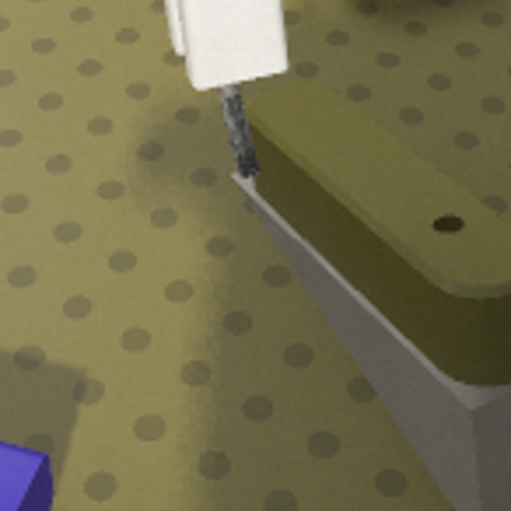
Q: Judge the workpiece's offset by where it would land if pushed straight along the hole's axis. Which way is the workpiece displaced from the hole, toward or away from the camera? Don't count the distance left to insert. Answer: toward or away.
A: toward
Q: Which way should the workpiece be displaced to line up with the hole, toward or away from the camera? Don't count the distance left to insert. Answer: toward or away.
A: away
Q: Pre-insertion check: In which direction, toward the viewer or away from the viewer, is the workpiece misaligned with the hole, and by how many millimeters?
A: Toward the viewer, 5.0 mm
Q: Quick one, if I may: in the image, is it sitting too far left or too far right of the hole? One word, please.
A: left
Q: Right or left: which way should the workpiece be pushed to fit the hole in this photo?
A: It should be pushed to the right.
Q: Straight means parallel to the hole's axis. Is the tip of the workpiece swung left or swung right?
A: It's swung right.
